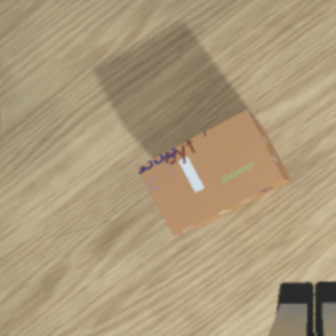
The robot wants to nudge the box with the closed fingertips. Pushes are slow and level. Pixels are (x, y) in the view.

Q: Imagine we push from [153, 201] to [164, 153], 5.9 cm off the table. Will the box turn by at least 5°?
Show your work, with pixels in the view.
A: In the view, it goes mostly up.
The center of mass is at [225, 175].
The push's line passes left of the center of mass.
Pushing up, left of the center of mass, turns it clockwise.
Answer: Yes
